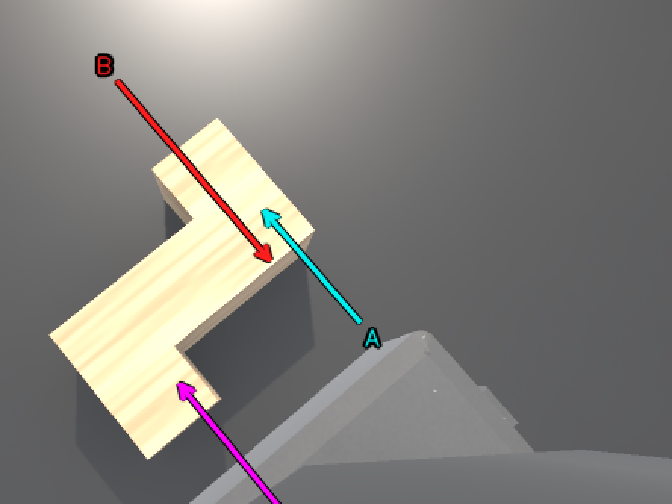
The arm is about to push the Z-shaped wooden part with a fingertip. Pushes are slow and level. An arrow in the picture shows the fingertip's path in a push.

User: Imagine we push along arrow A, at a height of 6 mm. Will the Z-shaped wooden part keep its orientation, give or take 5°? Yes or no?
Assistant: No
